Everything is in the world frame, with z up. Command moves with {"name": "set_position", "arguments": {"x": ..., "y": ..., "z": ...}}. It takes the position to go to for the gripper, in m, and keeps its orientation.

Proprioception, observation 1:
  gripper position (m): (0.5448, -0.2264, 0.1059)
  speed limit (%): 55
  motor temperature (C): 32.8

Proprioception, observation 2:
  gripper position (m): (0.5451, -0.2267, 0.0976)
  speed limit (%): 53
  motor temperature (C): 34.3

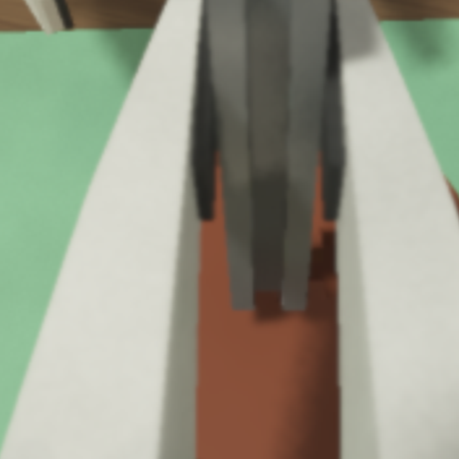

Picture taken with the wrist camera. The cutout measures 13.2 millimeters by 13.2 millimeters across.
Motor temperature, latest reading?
34.3 C
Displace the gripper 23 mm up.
{"name": "set_position", "arguments": {"x": 0.5451, "y": -0.2267, "z": 0.1206}}
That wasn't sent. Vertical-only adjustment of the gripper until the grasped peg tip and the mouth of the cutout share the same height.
{"name": "set_position", "arguments": {"x": 0.5451, "y": -0.2267, "z": 0.0899}}
